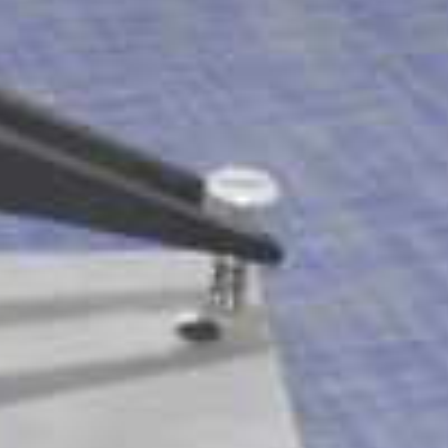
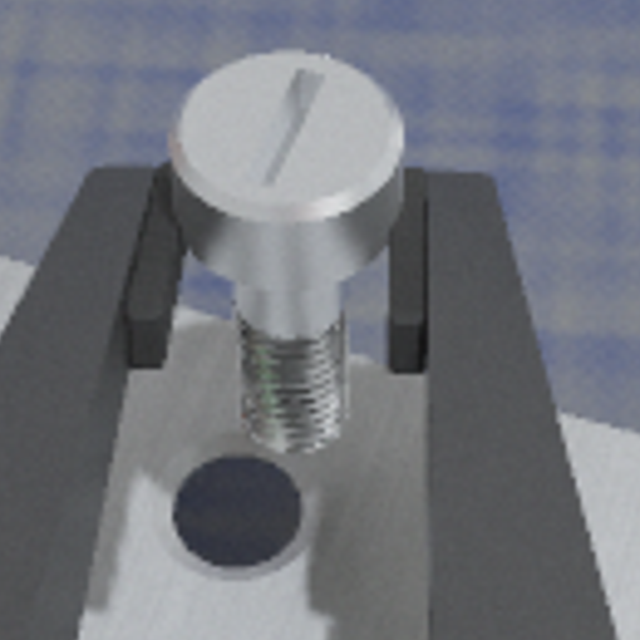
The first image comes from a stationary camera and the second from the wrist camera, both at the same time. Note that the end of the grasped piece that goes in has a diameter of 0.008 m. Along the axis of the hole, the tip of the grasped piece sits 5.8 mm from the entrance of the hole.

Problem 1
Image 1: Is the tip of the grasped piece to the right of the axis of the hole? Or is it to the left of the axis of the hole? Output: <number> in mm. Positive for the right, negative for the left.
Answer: 6

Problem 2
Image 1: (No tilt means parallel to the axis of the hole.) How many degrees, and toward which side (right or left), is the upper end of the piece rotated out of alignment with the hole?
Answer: 4° to the right

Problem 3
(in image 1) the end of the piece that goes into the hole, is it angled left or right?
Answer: left

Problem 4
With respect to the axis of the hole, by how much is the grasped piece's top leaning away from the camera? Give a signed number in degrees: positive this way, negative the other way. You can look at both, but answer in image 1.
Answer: 2

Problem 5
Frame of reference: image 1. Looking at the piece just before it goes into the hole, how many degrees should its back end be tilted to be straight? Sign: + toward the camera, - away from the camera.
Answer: +2°

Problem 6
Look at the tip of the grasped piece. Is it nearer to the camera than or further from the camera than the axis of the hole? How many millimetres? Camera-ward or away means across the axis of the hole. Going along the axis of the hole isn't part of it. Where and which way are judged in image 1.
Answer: Nearer, 2 mm

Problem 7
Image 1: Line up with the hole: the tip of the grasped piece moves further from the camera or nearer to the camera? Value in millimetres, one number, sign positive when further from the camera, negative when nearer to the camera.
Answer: 2
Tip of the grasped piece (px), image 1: (226, 309)
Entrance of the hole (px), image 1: (198, 327)
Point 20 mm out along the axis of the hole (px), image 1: (203, 244)
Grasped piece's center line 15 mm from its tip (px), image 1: (234, 246)
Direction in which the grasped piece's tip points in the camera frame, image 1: [-0.11, 0.93, 0.36]
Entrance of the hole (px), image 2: (236, 504)
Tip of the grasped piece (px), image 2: (294, 412)
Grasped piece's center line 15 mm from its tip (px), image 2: (290, 277)
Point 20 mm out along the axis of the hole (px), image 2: (224, 347)
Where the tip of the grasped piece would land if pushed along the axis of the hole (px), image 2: (296, 455)
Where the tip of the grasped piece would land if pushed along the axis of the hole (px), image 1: (224, 333)

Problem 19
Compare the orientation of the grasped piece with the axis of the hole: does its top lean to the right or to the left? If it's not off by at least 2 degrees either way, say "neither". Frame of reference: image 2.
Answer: neither
